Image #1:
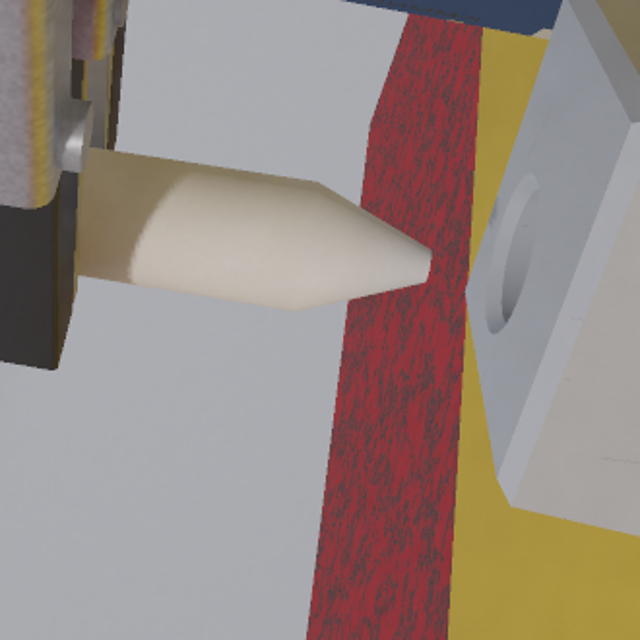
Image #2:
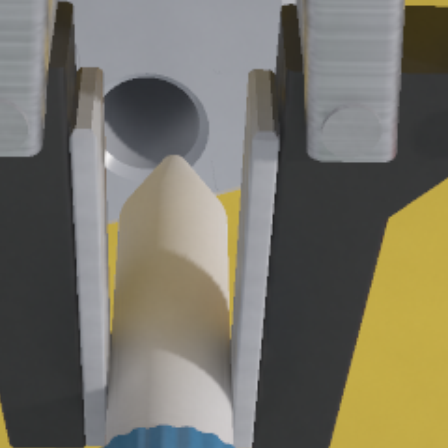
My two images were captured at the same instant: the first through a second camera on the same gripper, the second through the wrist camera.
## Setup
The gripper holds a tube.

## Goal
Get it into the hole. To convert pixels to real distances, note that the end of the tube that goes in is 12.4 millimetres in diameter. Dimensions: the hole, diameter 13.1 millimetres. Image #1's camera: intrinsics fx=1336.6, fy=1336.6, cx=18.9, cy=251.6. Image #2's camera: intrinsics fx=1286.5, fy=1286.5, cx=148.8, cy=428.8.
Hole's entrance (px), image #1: (511, 254)
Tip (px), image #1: (427, 266)
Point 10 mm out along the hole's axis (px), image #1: (403, 231)
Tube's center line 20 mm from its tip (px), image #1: (212, 231)
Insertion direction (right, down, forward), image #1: [0.97, 0.21, -0.12]
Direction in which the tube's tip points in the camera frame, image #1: [0.98, 0.16, -0.15]
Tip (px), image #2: (173, 165)
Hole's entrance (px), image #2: (147, 129)
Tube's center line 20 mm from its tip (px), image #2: (171, 274)
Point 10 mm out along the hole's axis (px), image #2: (142, 174)
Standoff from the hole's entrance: 8 mm
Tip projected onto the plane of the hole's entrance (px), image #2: (175, 131)
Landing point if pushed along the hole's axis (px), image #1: (510, 283)
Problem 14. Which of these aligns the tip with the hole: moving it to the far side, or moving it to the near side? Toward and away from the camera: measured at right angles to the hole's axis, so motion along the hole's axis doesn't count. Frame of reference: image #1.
Far side
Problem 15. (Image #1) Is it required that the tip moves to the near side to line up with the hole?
No
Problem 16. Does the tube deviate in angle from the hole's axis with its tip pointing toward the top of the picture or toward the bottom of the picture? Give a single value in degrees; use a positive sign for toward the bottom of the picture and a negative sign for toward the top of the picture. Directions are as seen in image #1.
-3
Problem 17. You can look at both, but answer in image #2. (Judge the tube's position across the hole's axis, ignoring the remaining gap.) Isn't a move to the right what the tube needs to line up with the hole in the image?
No
